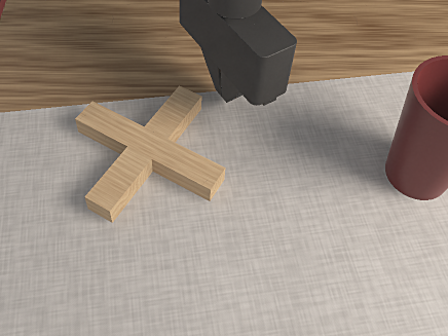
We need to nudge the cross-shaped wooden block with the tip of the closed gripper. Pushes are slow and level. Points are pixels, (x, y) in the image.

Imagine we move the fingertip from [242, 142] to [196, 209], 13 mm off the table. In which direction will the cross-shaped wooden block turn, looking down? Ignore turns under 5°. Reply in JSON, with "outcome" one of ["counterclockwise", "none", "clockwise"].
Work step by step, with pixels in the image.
In the image, it goes mostly down.
The center of mass is at [148, 148].
The push's line passes right of the center of mass.
Pushing down, right of the center of mass, turns it clockwise.
Answer: {"outcome": "clockwise"}
